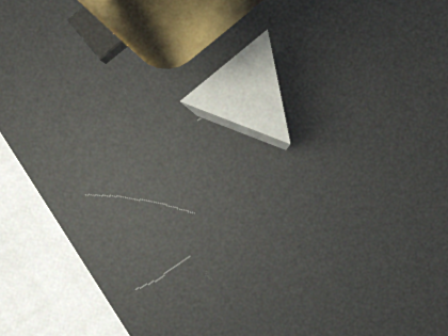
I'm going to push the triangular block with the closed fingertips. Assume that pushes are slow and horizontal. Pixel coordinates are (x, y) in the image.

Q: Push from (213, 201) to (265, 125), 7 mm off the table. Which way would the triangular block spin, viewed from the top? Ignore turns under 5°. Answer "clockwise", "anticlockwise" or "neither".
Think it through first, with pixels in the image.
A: In the image, it goes mostly up.
The center of mass is at (248, 100). Projected to the push's height, it's at (249, 105).
The push's line passes right of the center of mass.
Pushing up, right of the center of mass, turns it counterclockwise.
Answer: anticlockwise
